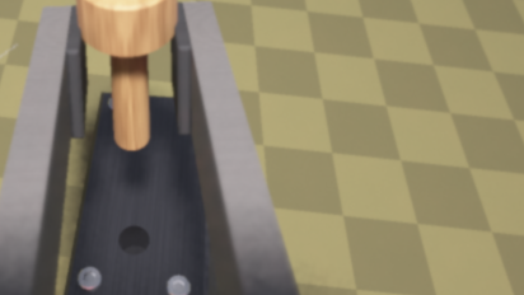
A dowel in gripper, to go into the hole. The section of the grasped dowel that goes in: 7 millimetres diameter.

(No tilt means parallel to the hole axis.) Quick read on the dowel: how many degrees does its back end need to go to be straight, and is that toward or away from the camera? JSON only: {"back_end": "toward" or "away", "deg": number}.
{"back_end": "toward", "deg": 2}
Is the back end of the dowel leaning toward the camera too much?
No
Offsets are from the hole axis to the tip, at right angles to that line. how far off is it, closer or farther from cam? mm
closer, 1 mm
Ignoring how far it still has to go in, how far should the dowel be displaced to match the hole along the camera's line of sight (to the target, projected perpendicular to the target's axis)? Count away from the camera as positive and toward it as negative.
+1 mm
